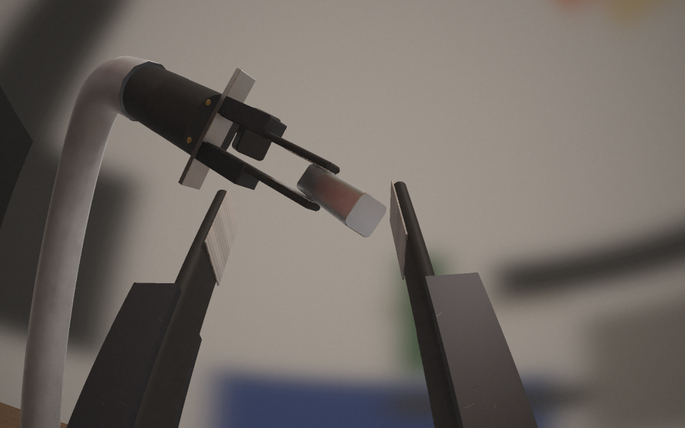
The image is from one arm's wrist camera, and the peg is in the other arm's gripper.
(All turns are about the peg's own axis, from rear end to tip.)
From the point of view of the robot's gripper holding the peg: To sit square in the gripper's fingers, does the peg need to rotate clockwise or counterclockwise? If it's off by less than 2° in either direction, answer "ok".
clockwise

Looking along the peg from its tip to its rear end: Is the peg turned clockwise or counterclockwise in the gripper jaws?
clockwise

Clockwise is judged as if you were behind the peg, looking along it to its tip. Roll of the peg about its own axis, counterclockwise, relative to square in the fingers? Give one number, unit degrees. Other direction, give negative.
7
